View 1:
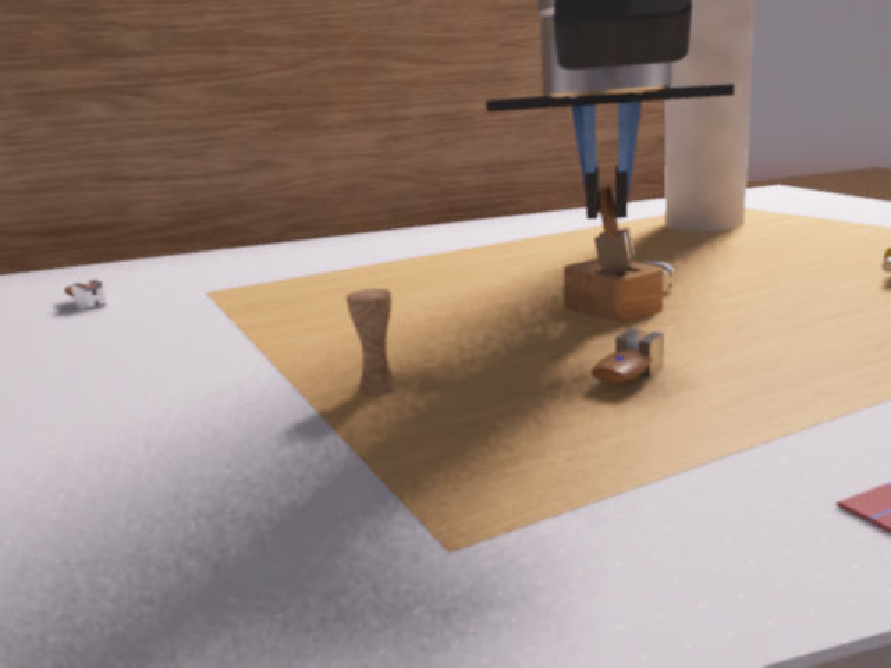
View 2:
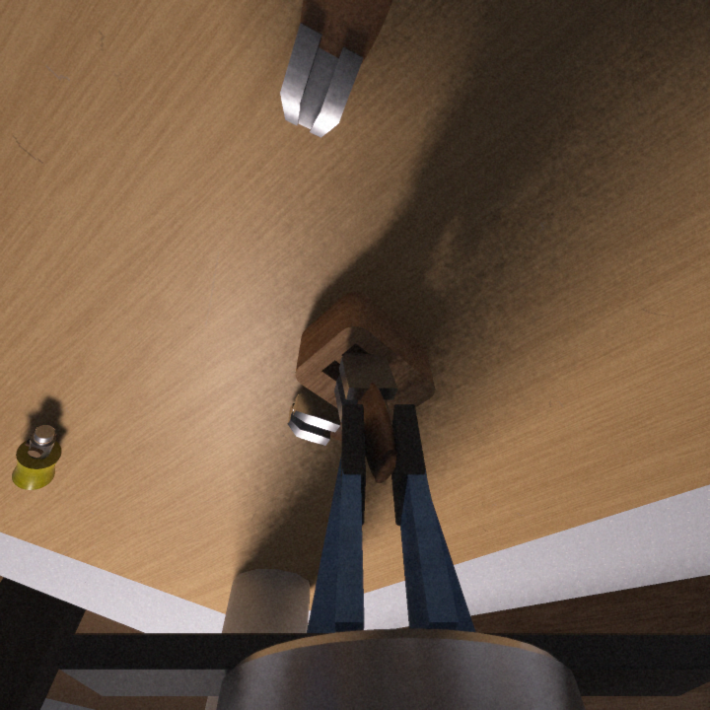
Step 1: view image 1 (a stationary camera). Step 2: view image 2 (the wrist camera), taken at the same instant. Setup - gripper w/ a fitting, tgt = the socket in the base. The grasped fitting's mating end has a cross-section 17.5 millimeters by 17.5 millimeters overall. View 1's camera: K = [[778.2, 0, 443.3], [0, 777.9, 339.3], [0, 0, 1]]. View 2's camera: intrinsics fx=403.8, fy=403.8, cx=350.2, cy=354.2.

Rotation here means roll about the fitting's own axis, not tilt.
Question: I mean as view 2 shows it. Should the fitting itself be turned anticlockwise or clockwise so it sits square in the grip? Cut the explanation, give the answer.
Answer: anticlockwise
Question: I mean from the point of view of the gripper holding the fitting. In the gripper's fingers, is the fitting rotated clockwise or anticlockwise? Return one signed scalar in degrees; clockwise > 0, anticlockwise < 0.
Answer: 11
